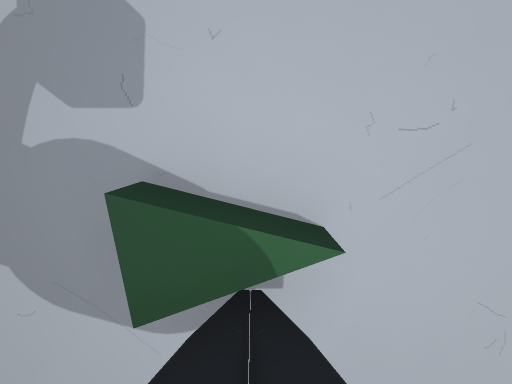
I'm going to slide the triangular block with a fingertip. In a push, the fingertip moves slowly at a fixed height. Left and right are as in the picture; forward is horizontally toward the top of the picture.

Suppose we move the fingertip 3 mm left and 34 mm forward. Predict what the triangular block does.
It slides, and turns counterclockwise by about 25° (seen from above).

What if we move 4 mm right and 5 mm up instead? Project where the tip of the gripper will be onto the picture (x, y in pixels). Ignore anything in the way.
[257, 307]
